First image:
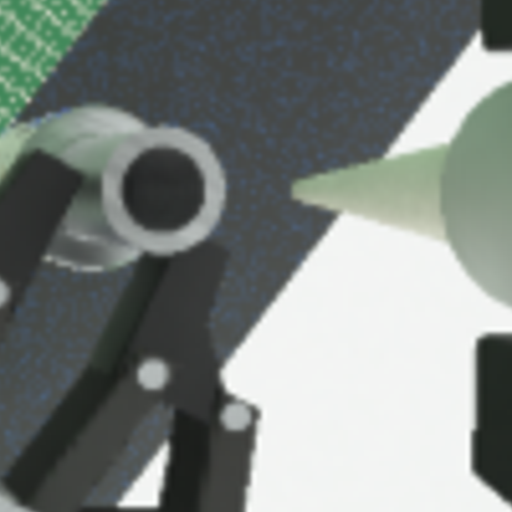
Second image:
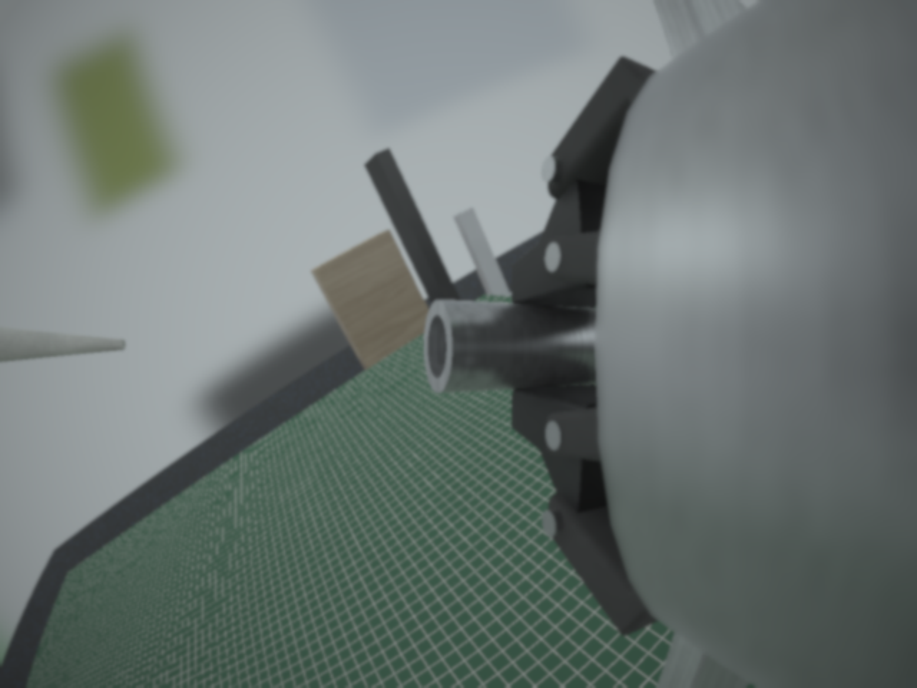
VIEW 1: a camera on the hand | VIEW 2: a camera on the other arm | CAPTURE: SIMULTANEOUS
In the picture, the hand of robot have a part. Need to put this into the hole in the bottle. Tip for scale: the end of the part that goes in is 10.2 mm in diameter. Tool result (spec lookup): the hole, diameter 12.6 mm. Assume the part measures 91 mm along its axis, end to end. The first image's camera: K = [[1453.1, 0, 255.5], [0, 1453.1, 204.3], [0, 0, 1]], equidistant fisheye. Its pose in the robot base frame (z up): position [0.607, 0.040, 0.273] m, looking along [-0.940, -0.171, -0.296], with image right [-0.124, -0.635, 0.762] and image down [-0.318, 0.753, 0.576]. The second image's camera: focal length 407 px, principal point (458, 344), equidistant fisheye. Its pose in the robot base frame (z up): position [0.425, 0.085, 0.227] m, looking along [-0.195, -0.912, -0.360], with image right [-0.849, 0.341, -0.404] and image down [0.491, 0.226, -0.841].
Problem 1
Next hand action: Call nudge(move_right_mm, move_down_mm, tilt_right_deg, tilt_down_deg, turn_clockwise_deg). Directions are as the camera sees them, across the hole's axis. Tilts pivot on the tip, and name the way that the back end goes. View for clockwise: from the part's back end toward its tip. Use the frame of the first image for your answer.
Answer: nudge(-0.6, 0.3, 0, 0, 0)
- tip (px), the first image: (300, 190)
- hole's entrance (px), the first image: (163, 189)
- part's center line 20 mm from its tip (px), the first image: (368, 191)
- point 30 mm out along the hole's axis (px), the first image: (215, 191)
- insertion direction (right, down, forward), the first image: [-0.28, -0.02, 0.96]
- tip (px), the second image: (123, 344)
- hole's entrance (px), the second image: (436, 346)
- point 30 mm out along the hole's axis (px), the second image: (280, 346)
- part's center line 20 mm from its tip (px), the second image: (48, 344)
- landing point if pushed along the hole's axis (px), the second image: (435, 344)
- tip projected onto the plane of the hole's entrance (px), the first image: (167, 187)
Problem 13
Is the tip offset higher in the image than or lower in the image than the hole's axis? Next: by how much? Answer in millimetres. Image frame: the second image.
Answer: 0.3 mm higher
